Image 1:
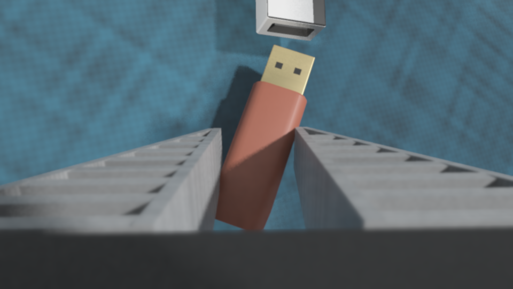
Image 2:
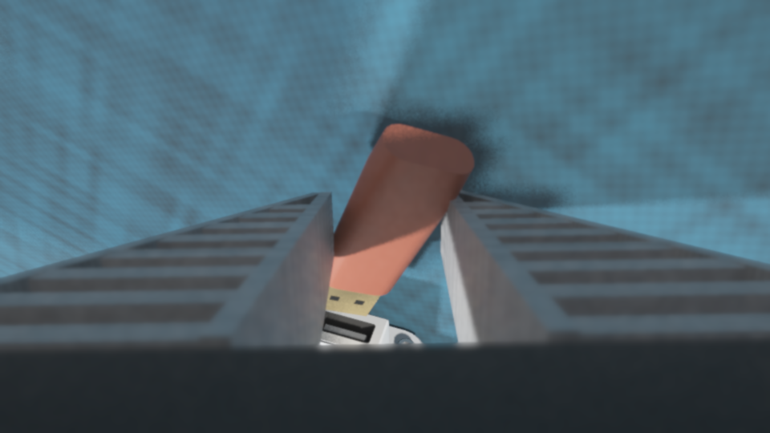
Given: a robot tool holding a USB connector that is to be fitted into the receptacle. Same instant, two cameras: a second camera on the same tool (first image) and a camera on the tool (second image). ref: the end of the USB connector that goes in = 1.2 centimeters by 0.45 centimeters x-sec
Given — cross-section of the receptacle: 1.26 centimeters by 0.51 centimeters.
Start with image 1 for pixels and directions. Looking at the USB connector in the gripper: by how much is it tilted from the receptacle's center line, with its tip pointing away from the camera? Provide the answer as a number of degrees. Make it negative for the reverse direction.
+8
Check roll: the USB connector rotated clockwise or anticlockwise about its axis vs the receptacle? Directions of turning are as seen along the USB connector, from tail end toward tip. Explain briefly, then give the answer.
Across its tip, its midline runs from [273, 47] to [314, 60]
Matched to the receptacle, that would run from [274, 44] to [311, 63]
So it's rolled about 18° anticlockwise
=> anticlockwise
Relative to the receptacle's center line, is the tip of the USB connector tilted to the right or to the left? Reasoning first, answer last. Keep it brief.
Tip at [293, 54]
30 mm back along its center line: [259, 153]
If it were straight, that would be at [297, 161]
The difference has a component of 37.2 px to the left
At about 3.79 px/mm, that's 37.2 / 3.79 = 9.8 mm
Its tail end leans asin(9.8 / 30) = 19° that way, so its tip points to the right
=> right
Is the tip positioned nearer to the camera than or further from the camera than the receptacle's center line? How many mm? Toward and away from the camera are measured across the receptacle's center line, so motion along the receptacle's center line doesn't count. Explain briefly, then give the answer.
Image 1: tip at [293, 54], receptacle at [290, 30]
Image 2: tip at [340, 303], receptacle at [345, 326]
Let g be the gap along the axis, d the offset away from image 1's camera, and s the offset to the right in image 1
s ≈ 0.6 mm
In image 1 it looks 6.5 mm out along the axis: 0.89 g + 0.45 d = 6.5
In image 2 it looks 5.1 mm out along the axis: 0.52 g + 0.85 d + 0.04 s = 5.1
Solving: g = 6.2 mm, d = 2.2 mm
=> 2.2 mm further
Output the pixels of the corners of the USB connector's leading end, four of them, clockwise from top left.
[273, 43], [315, 56], [312, 64], [272, 51]
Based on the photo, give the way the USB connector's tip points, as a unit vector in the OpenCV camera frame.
[0.33, -0.92, 0.23]
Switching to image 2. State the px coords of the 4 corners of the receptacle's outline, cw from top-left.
[324, 310], [376, 324], [368, 344], [315, 329]
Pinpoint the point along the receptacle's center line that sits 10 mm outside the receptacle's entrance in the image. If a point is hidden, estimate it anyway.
[342, 301]
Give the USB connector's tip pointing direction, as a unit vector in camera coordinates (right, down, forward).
[-0.33, 0.59, 0.73]
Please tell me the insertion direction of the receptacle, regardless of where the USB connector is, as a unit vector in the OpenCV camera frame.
[0.01, 0.70, 0.72]
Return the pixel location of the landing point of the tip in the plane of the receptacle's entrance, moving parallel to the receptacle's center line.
[342, 318]
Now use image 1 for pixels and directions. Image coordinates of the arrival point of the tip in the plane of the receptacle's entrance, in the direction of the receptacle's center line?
[292, 33]
